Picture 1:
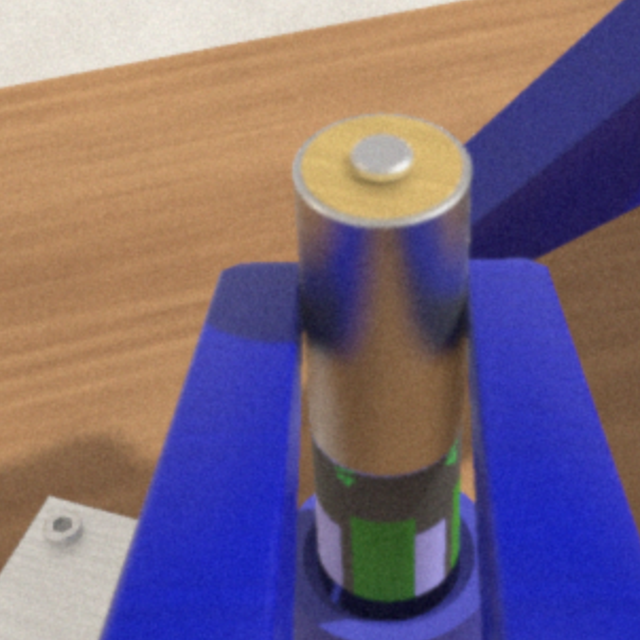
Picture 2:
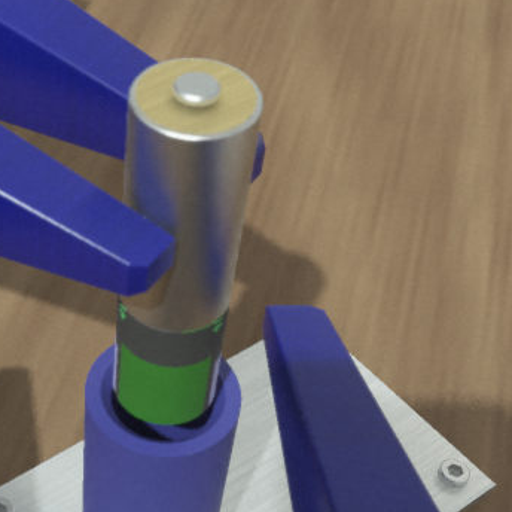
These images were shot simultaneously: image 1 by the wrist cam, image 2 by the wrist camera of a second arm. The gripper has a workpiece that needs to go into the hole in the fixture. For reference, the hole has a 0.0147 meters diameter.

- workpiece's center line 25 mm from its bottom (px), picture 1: [385, 377]
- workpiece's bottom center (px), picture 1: [388, 543]
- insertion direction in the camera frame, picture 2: [0.00, 0.68, 0.74]
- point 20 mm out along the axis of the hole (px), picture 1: [386, 424]
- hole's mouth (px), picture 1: [388, 552]

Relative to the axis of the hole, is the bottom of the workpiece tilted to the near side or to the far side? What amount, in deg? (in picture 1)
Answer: 0°
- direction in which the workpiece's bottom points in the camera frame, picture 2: [0.00, 0.68, 0.74]

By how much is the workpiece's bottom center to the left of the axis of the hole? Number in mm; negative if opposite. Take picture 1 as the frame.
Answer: 0.0
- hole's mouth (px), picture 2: [163, 391]

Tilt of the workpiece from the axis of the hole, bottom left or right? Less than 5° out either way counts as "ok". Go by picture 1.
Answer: ok
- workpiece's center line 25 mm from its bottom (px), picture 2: [177, 260]

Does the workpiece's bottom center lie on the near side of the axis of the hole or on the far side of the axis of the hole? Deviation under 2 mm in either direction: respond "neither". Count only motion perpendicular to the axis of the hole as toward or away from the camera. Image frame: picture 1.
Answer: neither
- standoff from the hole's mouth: 1.5 mm
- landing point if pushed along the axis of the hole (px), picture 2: [163, 391]
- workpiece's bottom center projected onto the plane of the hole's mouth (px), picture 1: [388, 552]
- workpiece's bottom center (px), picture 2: [163, 385]
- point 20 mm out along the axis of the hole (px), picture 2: [173, 296]
